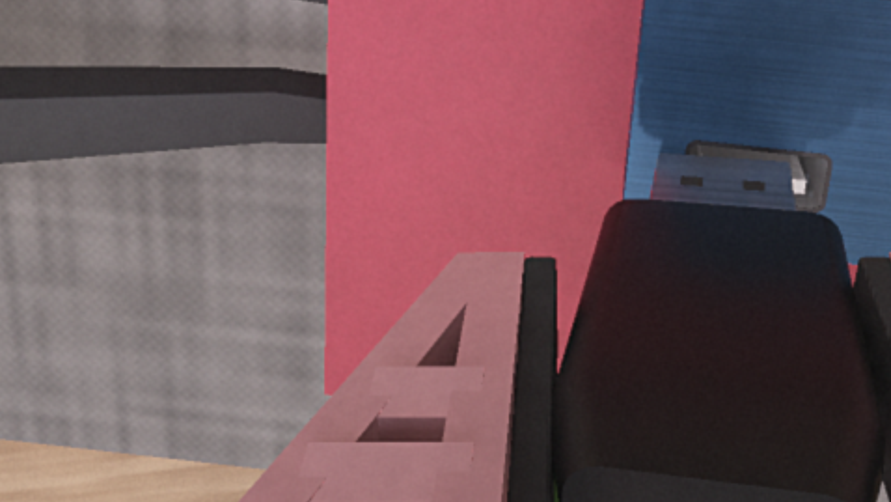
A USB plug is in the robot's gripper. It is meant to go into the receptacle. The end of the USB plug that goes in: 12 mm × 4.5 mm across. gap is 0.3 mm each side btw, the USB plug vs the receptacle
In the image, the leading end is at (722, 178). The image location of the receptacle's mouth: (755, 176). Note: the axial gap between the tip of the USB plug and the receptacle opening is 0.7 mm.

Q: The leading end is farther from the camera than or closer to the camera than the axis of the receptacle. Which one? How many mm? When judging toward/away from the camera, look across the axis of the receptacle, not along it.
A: closer, 1 mm
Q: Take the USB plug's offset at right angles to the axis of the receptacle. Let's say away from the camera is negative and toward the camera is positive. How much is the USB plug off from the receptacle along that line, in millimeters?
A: +1 mm
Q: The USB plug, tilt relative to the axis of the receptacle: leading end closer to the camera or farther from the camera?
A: farther
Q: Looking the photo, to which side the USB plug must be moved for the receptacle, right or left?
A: Right
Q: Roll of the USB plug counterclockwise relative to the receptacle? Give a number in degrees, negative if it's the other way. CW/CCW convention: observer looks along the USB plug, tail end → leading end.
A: 4.8
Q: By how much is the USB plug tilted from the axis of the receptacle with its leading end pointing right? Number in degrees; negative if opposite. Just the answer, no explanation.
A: 5.0
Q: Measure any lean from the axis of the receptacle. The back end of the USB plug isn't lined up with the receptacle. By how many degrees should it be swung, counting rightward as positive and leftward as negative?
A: +5.0°
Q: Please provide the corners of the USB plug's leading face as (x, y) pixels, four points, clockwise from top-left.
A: (658, 151), (790, 160), (787, 205), (657, 195)
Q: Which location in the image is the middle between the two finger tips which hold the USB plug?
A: (702, 300)
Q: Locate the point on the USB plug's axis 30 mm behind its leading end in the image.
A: (713, 390)
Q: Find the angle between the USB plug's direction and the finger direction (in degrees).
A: 16.4°
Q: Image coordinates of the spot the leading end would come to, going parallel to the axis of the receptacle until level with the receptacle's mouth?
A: (722, 175)
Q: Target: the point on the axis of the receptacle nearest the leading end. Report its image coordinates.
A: (756, 179)
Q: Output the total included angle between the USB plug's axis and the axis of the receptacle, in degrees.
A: 5.2°
